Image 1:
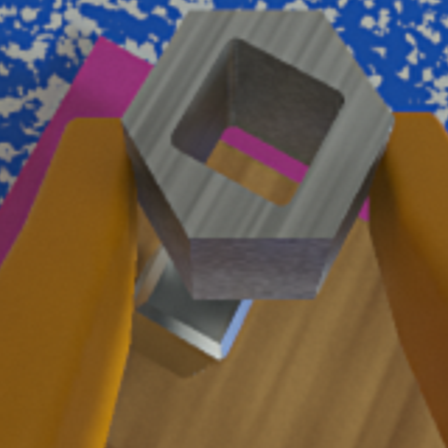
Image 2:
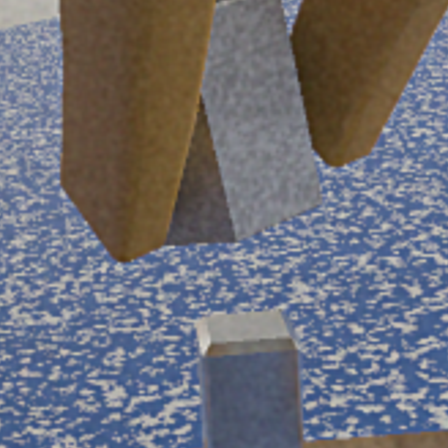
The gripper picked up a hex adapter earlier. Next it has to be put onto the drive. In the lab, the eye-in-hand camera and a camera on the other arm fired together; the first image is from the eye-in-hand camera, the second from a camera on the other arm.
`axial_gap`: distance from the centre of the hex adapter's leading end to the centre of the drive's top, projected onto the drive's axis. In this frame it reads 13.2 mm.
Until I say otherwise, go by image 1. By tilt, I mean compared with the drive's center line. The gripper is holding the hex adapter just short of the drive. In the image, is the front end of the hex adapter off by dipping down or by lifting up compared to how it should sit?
down
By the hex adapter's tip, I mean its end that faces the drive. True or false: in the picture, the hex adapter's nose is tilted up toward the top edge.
False
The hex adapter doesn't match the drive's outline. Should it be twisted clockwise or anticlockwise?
anticlockwise
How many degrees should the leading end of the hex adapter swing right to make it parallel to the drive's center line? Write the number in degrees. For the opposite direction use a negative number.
-9.3
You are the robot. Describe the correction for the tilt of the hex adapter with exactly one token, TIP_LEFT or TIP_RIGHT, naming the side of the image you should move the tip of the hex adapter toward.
TIP_LEFT
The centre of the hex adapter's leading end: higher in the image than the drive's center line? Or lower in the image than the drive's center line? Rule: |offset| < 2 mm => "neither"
higher
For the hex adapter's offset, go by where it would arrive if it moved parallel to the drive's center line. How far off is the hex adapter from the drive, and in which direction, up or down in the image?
8.0 mm up
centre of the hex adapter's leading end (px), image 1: (251, 197)
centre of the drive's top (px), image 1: (202, 285)
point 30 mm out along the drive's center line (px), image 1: (248, 242)
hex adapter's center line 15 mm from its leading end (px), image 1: (254, 158)
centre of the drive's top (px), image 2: (246, 325)
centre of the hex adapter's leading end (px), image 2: (231, 211)
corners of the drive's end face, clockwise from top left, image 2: (202, 315), (281, 308), (292, 337), (209, 344)
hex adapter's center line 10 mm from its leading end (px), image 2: (214, 140)
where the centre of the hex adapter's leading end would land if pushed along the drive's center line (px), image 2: (235, 303)
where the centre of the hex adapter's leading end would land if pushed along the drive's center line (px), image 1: (231, 219)
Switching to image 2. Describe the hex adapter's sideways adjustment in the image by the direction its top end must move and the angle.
Right, 9.9°
